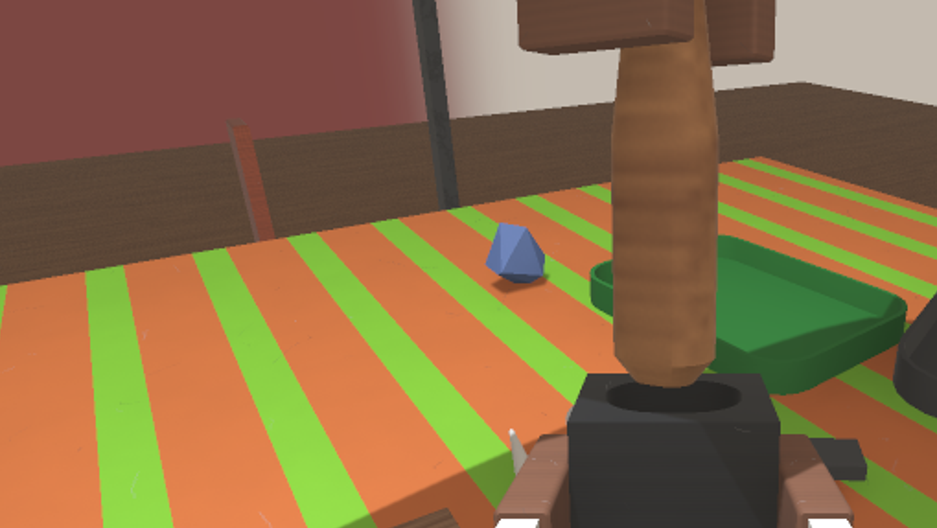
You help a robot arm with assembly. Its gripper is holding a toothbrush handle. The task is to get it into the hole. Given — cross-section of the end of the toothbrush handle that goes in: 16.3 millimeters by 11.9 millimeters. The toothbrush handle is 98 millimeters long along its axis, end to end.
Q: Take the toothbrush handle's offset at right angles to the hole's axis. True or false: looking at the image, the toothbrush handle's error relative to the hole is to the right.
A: False
